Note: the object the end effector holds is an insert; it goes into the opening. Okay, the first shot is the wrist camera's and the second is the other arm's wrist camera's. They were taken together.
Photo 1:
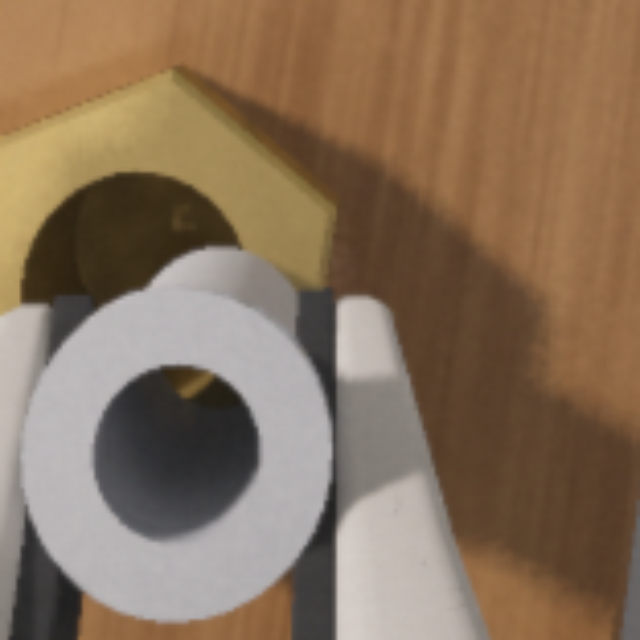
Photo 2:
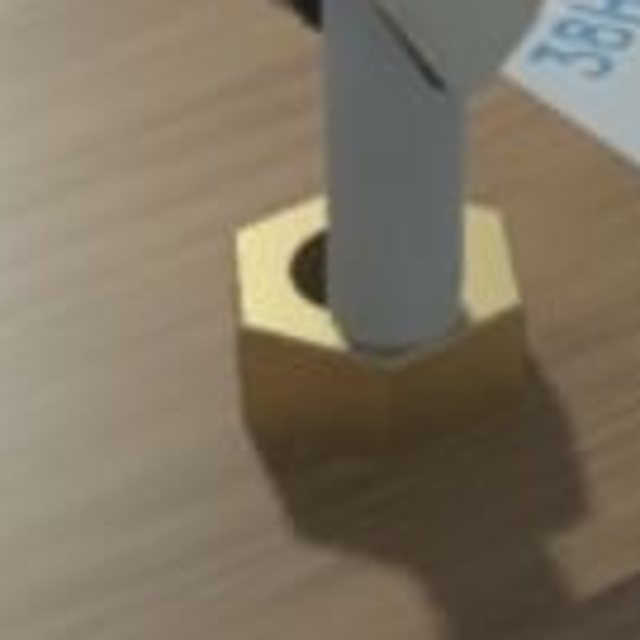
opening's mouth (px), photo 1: (135, 291)
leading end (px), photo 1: (220, 339)
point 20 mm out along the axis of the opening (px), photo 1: (98, 343)
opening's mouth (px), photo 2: (373, 266)
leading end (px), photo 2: (394, 306)
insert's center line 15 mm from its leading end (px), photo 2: (395, 89)
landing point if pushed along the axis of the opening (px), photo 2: (394, 308)
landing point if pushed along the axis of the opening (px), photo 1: (220, 339)
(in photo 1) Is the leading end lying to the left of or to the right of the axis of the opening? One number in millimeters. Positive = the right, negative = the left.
+3.9
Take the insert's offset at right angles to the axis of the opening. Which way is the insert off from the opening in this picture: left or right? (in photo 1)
right
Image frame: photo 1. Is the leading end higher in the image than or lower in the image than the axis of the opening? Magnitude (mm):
lower, 2.1 mm
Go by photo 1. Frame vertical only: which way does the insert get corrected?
Toward the top
